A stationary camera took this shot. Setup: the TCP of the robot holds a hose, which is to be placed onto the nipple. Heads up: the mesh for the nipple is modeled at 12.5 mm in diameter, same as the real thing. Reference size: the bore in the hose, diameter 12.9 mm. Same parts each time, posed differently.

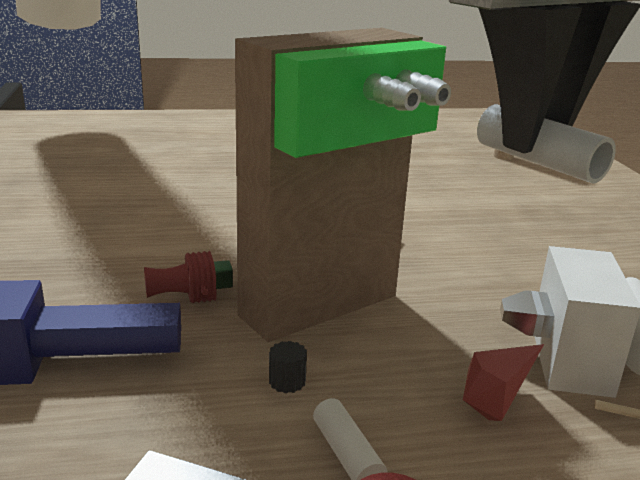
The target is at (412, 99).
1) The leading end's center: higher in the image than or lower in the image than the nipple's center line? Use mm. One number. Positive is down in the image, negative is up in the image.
0.0
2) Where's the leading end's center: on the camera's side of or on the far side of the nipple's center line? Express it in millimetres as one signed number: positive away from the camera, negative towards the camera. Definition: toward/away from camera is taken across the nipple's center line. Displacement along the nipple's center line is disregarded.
0.0
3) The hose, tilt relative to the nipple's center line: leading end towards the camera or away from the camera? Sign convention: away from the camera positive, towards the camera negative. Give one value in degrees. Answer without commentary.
0
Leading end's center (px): (490, 124)

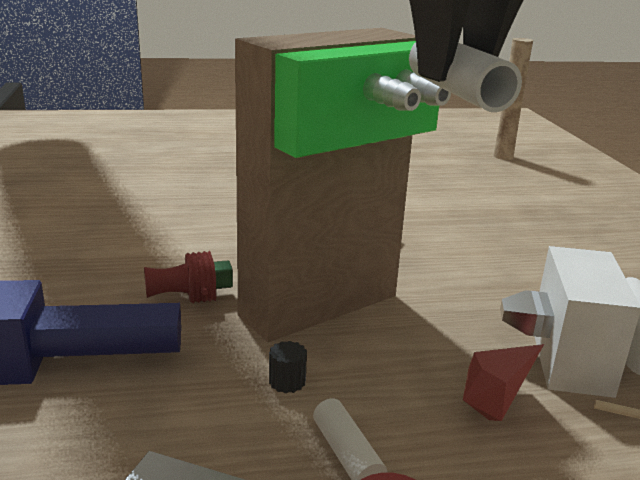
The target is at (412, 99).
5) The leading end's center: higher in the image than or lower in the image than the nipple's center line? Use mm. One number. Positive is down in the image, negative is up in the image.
-17.7
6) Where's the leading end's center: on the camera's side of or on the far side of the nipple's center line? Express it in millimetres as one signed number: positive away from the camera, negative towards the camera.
-29.0
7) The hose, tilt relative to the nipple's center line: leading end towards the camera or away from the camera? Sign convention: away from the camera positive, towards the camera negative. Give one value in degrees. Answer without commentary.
17
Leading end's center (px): (428, 56)

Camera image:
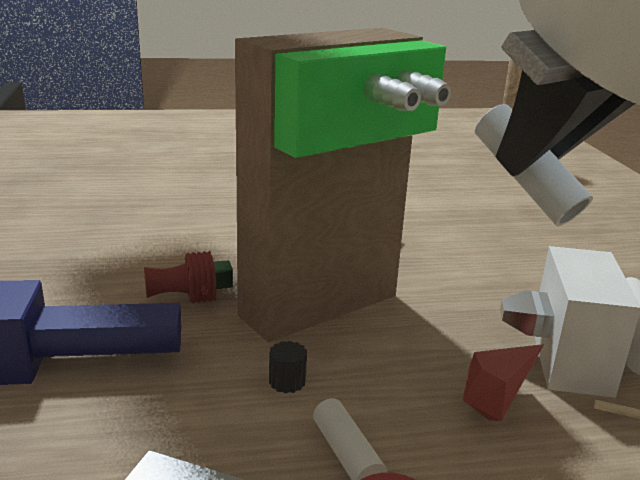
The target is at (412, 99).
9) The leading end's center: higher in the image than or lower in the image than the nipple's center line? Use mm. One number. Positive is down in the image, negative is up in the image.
-2.0
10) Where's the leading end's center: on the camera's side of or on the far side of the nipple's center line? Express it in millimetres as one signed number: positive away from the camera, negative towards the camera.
-0.6
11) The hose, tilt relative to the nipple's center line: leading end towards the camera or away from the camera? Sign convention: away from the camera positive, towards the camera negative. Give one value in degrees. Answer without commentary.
-11
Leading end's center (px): (491, 119)

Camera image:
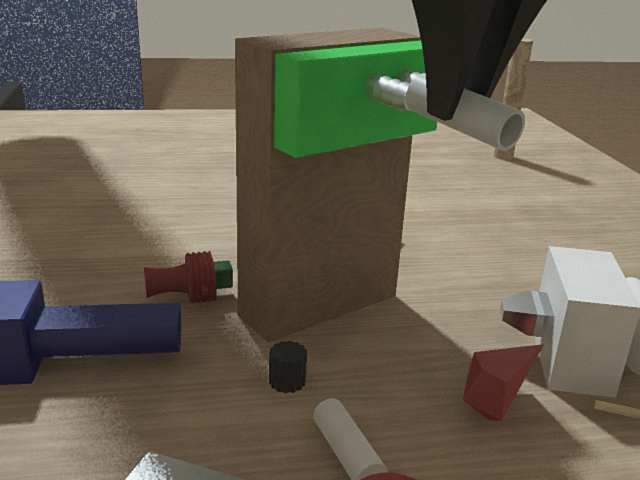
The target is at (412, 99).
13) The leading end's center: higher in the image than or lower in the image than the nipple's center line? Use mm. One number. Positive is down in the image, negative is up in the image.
-3.7
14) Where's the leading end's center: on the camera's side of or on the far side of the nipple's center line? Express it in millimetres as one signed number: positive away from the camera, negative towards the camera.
-5.0
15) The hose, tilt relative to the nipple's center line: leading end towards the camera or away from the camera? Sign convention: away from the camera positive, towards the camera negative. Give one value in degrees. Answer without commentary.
-4
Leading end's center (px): (418, 92)

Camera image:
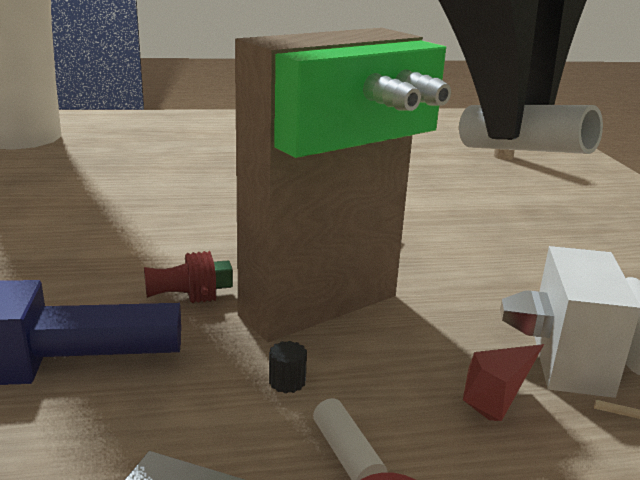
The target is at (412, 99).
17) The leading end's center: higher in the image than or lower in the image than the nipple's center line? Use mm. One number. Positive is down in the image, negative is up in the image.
2.8
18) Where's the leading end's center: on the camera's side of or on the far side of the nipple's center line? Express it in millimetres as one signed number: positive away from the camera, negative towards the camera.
-7.9
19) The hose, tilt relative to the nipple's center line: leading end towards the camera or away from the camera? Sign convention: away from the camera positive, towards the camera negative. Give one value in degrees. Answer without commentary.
-1
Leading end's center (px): (471, 126)
